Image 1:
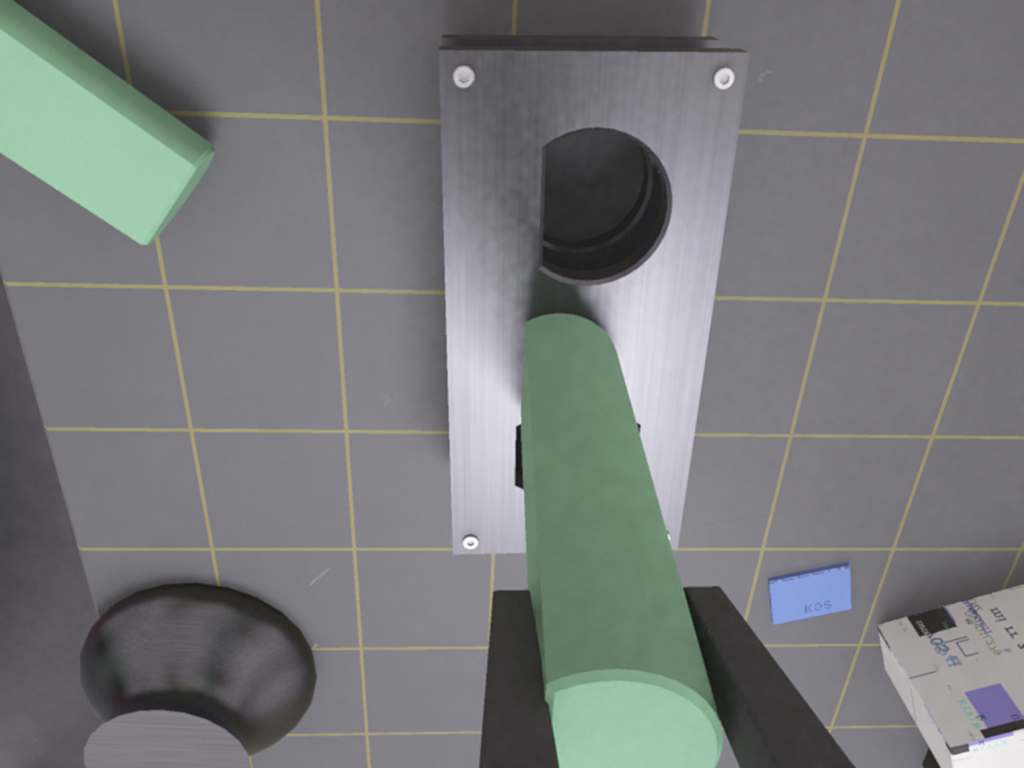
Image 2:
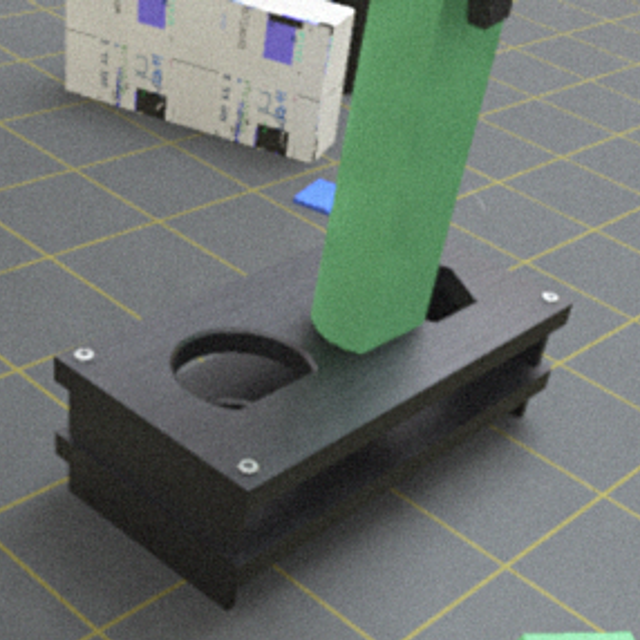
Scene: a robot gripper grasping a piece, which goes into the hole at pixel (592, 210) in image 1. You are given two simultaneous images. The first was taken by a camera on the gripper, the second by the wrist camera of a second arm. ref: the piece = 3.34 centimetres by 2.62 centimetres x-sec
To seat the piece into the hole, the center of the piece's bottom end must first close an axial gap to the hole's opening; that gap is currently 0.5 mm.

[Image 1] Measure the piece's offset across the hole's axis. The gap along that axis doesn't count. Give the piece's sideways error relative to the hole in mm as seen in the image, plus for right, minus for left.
-20.1 mm
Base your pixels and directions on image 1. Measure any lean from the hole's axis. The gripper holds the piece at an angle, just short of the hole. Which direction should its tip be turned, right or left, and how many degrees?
Left, 2 degrees
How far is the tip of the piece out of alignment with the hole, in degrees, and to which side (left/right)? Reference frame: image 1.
2 degrees, right
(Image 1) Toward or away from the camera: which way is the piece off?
Away from the camera
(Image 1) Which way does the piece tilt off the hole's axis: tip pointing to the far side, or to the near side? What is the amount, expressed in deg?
far side, 1°
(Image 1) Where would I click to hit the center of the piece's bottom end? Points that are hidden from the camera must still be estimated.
(557, 367)
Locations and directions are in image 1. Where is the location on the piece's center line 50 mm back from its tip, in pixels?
(571, 474)
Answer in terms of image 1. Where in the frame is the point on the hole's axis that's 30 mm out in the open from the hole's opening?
(610, 252)
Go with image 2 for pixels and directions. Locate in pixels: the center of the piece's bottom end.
(367, 325)
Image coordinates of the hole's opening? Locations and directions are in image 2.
(244, 367)
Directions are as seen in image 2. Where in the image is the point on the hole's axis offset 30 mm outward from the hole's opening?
(256, 266)
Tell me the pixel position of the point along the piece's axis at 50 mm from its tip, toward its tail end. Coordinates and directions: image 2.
(405, 162)
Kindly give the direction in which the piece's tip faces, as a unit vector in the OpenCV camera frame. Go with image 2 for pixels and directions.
[-0.16, 0.72, 0.67]
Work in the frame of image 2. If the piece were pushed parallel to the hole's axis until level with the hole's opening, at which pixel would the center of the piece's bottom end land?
(367, 326)
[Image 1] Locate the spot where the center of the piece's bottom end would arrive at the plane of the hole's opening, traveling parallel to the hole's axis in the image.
(557, 367)
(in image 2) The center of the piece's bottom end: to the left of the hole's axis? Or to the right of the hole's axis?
right
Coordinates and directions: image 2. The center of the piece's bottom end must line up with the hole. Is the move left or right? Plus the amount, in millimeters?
left, 31.8 mm
